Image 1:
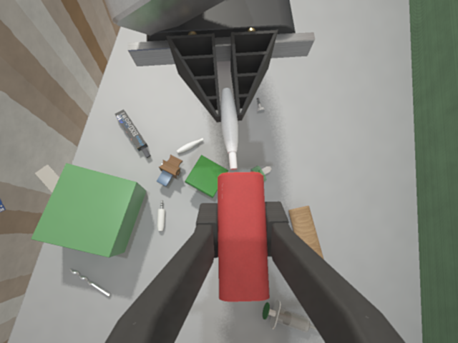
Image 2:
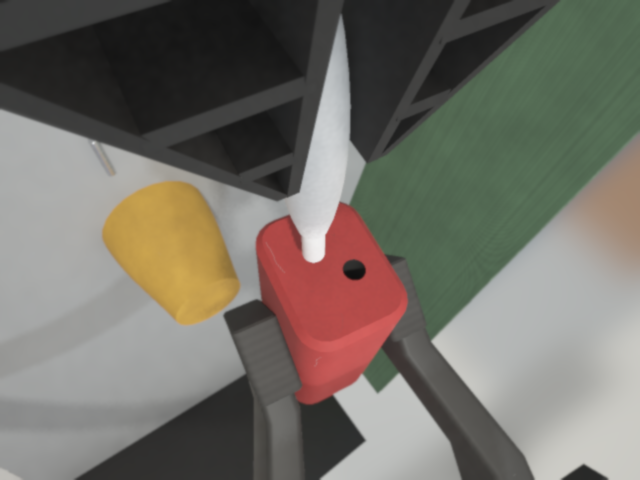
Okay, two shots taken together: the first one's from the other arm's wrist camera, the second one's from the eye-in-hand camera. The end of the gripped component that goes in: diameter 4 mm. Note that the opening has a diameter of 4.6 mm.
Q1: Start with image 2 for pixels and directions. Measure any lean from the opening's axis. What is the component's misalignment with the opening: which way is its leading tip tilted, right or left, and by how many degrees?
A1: Right, 4 degrees
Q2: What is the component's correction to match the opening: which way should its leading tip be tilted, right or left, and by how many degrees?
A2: Left, 4 degrees
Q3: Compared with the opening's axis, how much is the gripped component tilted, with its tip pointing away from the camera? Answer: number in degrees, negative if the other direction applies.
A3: 1
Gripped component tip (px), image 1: (233, 169)
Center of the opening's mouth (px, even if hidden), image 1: (247, 176)
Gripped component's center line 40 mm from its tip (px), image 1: (227, 103)
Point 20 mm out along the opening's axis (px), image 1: (246, 140)
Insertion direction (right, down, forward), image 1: [0.02, 0.98, -0.21]
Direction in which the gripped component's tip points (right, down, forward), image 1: [0.09, 0.97, -0.24]
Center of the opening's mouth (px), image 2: (354, 269)
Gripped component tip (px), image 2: (313, 252)
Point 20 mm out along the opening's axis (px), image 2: (372, 213)
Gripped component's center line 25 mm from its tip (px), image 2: (311, 165)
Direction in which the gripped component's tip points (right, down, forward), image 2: [0.00, 0.48, 0.88]
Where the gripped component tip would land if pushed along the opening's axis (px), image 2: (311, 265)
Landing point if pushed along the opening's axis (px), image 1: (233, 178)
